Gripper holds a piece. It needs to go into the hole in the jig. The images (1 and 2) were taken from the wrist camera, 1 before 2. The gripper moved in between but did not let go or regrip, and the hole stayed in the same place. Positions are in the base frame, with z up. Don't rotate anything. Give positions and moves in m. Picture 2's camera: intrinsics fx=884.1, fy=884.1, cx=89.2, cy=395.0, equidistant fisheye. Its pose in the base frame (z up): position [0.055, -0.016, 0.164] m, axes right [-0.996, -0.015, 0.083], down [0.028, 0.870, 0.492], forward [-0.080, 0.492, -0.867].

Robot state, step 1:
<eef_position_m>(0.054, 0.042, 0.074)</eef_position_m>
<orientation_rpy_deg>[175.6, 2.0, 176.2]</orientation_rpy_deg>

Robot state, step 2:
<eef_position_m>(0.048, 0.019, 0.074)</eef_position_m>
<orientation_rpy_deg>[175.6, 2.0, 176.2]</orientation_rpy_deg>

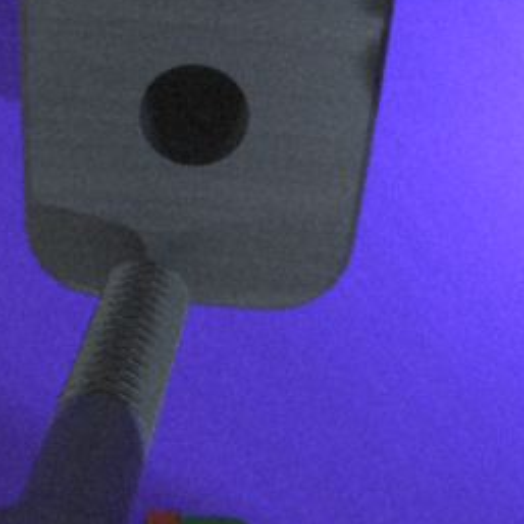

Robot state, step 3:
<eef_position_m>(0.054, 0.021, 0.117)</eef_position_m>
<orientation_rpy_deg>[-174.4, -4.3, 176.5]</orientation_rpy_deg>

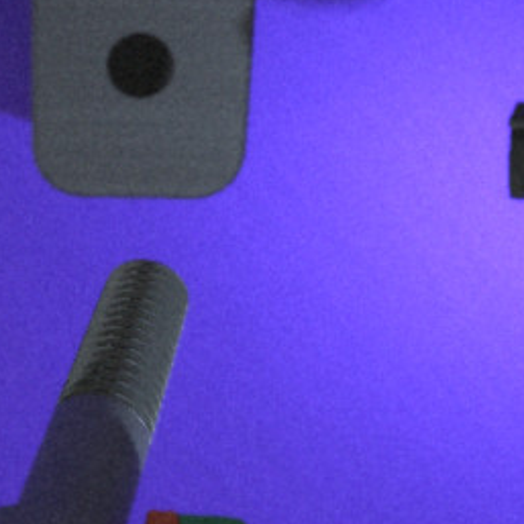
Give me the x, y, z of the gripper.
(0.054, 0.021, 0.117)

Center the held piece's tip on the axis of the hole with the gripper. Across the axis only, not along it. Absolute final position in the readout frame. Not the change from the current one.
(0.052, 0.008, 0.117)

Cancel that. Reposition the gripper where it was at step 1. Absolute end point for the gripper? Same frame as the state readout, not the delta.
(0.054, 0.042, 0.074)

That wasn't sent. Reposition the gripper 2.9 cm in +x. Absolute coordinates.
(0.083, 0.021, 0.117)
